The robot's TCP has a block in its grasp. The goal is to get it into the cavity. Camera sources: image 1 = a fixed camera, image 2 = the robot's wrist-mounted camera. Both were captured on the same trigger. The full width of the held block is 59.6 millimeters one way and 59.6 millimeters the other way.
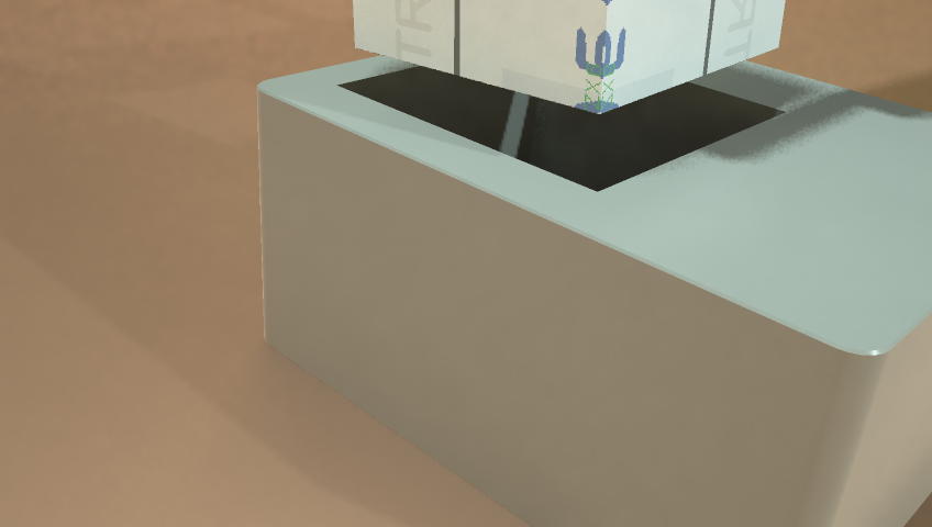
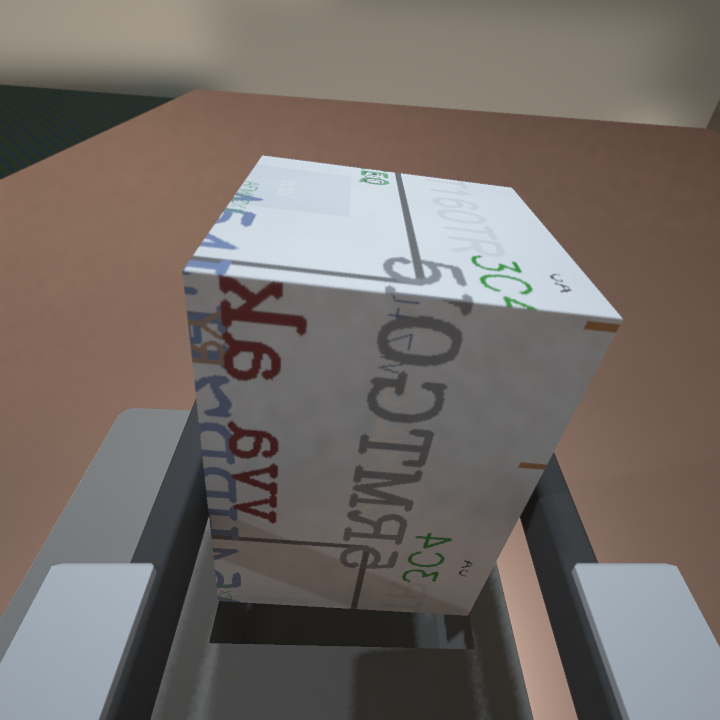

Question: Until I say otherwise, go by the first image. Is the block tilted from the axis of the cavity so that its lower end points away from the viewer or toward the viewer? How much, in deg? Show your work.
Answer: If it were straight, the block would be seen about 75° from end-on
It's seen about 76° from end-on
Its rear end leans 76 - 75 = 1° away from the viewer, so its lower end points toward the viewer
Final answer: 1° toward
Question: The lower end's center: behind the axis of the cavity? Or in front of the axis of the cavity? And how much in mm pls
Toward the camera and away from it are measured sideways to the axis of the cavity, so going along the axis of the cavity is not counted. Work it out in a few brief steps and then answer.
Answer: The first image: lower end at [568, 48], cavity at [564, 98]
The second image: lower end at [348, 503], cavity at [346, 526]
Let g be the gap along the axis, d the offset away from the first image's camera, and s the offset to the right in the first image
s ≈ -0.5 mm
In the first image it looks 9.9 mm out along the axis: 0.95 g + 0.31 d = 9.9
In the second image it looks 6.4 mm out along the axis: 0.54 g - 0.66 d - 0.52 s = 6.4
Solving: g = 10.6 mm, d = -0.6 mm
Final answer: 0.6 mm in front
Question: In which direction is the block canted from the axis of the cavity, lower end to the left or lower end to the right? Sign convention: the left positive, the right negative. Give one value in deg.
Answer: -4
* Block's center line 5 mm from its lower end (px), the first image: [569, 22]
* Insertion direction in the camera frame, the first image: [-0.07, 0.88, 0.46]
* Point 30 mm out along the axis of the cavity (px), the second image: [351, 461]
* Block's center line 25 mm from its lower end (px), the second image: [358, 443]
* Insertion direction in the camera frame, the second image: [-0.06, 0.80, 0.60]
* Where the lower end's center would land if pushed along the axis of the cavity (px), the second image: [347, 524]
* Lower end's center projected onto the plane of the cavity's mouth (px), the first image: [561, 99]
